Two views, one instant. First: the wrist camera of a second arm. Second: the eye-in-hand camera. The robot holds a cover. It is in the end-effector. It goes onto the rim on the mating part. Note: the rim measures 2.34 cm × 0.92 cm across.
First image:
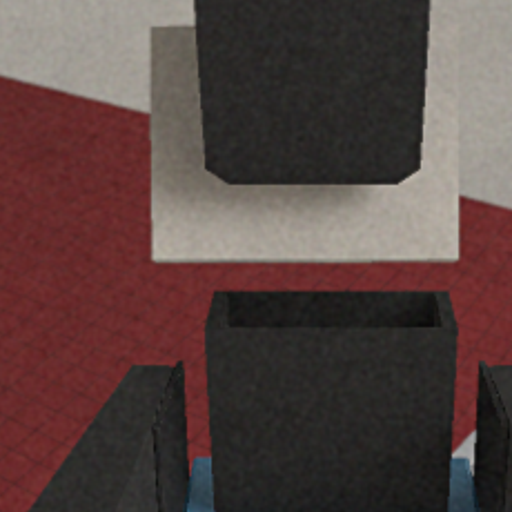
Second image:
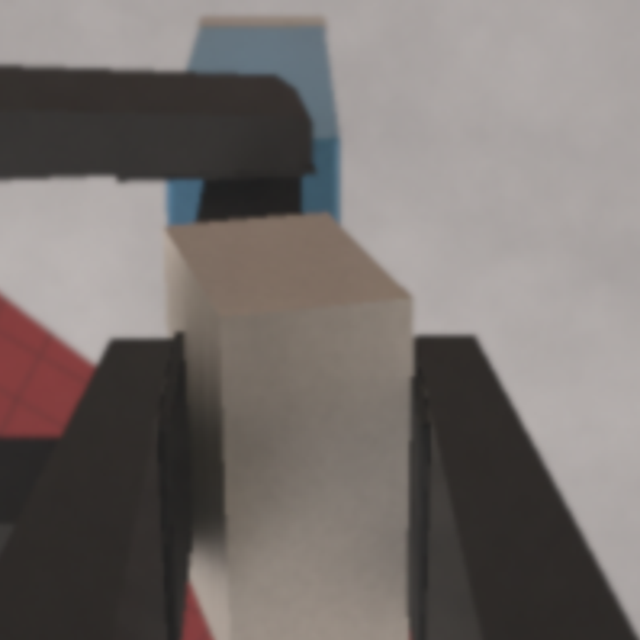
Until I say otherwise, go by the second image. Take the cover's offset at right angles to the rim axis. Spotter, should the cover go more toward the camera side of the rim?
No
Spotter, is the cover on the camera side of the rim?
Yes
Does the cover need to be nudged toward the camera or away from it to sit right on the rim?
Away from it
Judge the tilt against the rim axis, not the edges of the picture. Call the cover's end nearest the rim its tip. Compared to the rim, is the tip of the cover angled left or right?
Left.
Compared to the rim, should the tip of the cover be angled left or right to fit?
Right.
